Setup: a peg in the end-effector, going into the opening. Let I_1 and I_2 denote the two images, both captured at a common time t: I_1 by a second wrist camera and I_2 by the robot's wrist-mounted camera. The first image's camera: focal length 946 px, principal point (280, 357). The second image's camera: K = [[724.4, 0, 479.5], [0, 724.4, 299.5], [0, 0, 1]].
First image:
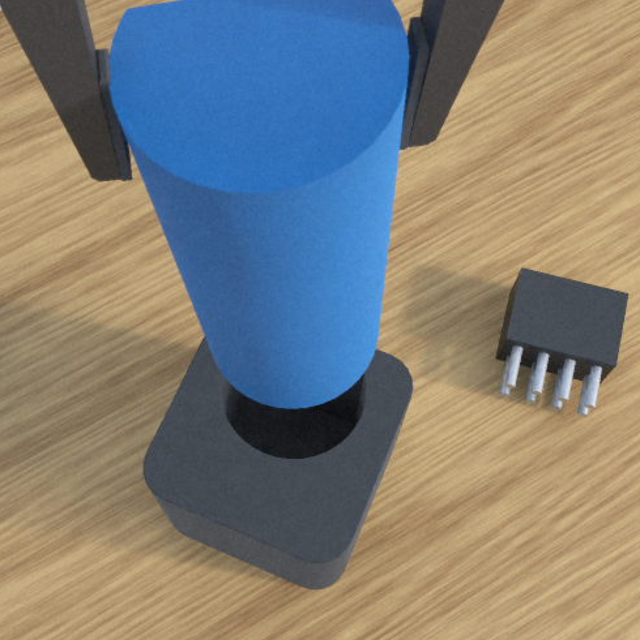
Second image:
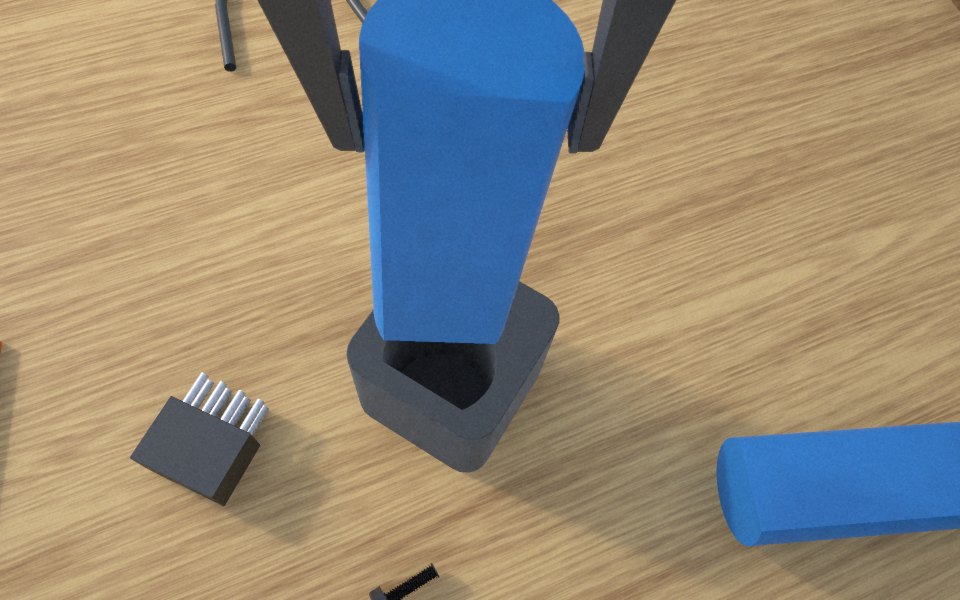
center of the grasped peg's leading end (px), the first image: (293, 326)
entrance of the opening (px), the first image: (293, 388)
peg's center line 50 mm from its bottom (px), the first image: (279, 223)
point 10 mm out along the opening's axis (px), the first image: (293, 375)
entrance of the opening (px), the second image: (440, 359)
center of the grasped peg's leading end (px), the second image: (440, 307)
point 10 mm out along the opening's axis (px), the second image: (440, 348)
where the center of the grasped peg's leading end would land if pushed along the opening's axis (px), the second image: (439, 359)
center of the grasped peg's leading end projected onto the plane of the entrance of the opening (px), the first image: (294, 388)

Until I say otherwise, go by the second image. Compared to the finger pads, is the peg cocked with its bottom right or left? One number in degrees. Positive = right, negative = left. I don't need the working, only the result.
-5

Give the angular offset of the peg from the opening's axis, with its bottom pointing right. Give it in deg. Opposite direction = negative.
-3

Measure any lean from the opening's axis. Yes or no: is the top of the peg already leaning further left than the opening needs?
no

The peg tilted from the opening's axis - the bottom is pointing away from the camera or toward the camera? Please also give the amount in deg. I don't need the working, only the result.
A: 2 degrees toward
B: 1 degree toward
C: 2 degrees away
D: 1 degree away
A

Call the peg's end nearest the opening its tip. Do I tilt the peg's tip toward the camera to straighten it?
No.

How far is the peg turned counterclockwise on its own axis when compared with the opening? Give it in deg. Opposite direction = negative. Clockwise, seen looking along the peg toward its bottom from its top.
32

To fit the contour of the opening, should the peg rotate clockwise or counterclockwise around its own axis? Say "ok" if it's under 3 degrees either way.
clockwise

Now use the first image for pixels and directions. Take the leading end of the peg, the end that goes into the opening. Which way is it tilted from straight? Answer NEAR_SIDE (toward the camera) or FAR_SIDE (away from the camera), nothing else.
FAR_SIDE
